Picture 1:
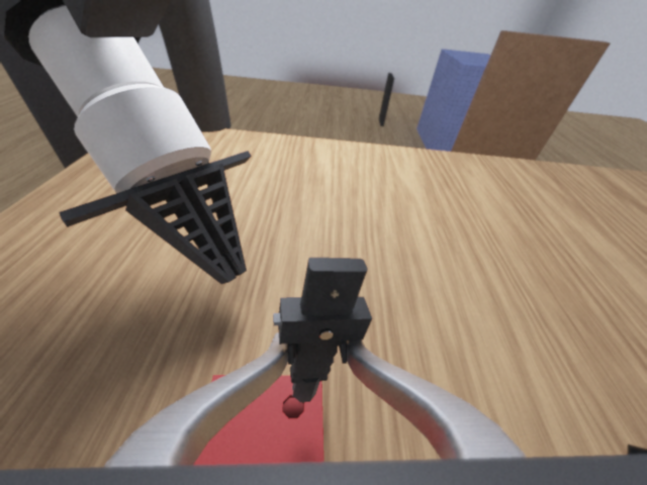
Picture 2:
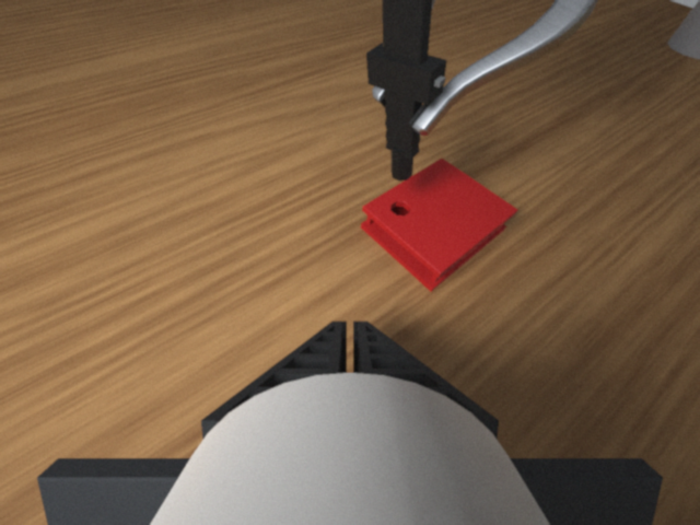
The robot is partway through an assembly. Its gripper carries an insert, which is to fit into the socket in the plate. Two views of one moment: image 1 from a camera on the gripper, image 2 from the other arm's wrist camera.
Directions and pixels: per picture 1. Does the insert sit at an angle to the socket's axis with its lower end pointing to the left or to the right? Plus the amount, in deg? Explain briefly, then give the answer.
Lower end at (303, 391)
50 mm back along its center line: (319, 332)
If it were straight, that would be at (308, 344)
The difference has a component of 11.2 px to the right
At about 2.47 px/mm, that's 11.2 / 2.47 = 4.5 mm
Its top leans asin(4.5 / 50) = 5° that way, so its lower end points to the left
Answer: 5° left
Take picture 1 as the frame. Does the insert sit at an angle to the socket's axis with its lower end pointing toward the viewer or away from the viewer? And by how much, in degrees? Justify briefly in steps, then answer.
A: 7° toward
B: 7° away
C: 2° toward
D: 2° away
Lower end at (303, 391)
50 mm back along its center line: (319, 332)
If it were straight, that would be at (308, 344)
The difference has a component of 13.3 px away from the viewer
At about 2.27 px/mm, that's 13.3 / 2.27 = 5.9 mm
Its top leans asin(5.9 / 50) = 7° that way, so its lower end points toward the viewer
Answer: A
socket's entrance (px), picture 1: (293, 406)
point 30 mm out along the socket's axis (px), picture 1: (294, 387)
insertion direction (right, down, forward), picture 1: [-0.08, 0.71, 0.70]
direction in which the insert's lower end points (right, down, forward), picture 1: [-0.17, 0.78, 0.60]
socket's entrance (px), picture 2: (400, 208)
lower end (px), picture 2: (401, 174)
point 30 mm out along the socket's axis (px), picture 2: (409, 172)
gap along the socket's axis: 25.0 mm
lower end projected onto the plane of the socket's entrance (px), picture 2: (395, 203)
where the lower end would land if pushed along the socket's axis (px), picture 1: (302, 406)
